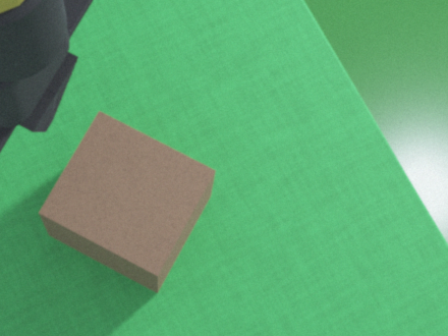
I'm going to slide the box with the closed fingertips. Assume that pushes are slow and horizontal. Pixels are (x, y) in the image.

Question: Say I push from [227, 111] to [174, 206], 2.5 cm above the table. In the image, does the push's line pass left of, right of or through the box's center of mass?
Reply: Right of it

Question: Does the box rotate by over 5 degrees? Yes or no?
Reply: Yes
